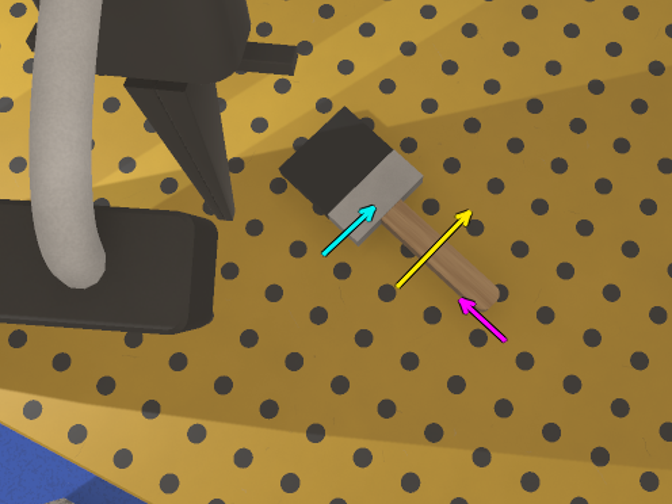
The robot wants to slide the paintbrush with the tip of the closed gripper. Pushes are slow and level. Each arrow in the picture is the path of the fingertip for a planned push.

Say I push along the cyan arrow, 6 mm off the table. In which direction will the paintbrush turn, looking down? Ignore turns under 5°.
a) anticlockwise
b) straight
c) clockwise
b
